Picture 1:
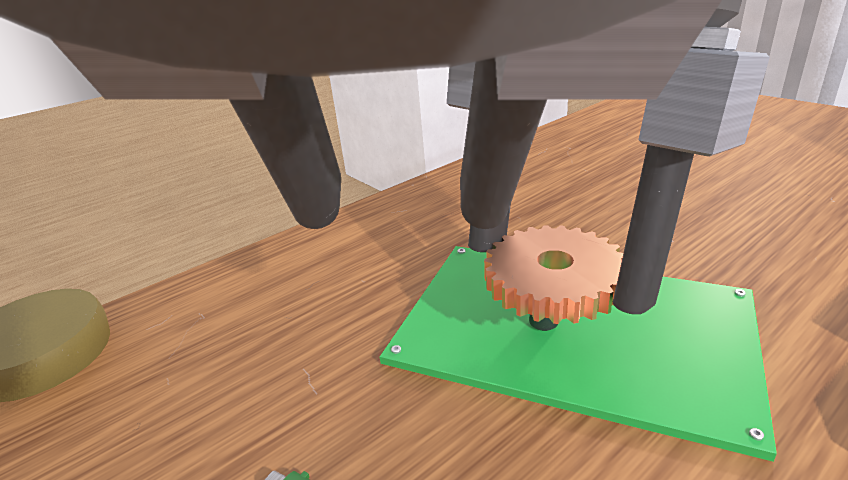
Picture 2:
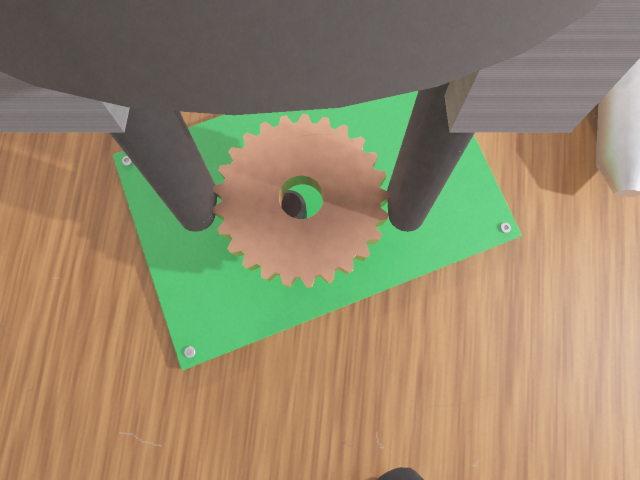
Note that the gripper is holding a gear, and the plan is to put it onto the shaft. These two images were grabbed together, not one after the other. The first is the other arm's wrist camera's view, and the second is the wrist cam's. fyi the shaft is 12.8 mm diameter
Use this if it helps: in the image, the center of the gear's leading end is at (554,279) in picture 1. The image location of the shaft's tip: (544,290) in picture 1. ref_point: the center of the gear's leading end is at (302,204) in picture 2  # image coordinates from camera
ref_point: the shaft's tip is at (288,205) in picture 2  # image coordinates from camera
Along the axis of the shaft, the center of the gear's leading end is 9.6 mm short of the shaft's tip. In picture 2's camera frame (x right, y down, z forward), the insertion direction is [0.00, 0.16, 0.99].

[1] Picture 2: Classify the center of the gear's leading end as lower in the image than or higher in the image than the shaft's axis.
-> lower
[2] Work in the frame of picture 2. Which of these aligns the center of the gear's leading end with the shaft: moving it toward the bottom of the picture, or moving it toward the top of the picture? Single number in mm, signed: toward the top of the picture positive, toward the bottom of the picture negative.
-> 2.1
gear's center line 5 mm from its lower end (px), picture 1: (554,269)
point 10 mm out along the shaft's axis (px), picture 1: (545,271)
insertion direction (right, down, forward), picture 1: [0.08, 0.86, 0.50]
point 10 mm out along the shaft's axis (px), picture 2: (286,198)
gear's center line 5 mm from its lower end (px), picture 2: (301,200)
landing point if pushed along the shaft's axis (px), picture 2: (303,211)
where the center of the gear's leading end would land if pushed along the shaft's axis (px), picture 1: (553,298)
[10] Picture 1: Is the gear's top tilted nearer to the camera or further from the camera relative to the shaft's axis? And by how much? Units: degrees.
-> 0 degrees
